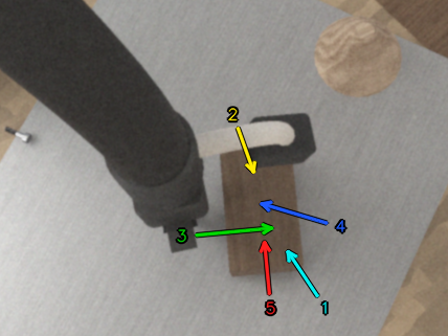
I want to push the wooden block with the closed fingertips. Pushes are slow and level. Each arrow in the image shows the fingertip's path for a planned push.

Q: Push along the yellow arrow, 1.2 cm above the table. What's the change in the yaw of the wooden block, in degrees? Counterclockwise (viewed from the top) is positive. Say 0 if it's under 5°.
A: 0
